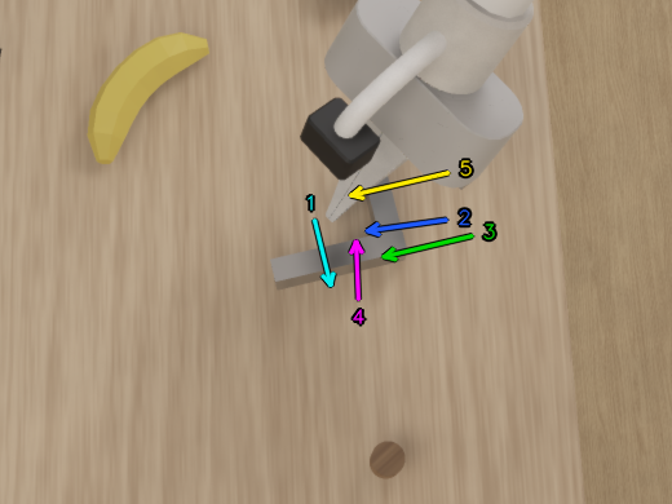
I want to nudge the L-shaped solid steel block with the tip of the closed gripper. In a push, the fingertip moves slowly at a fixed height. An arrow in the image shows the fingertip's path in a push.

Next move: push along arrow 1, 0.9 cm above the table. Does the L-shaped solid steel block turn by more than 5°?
Yes
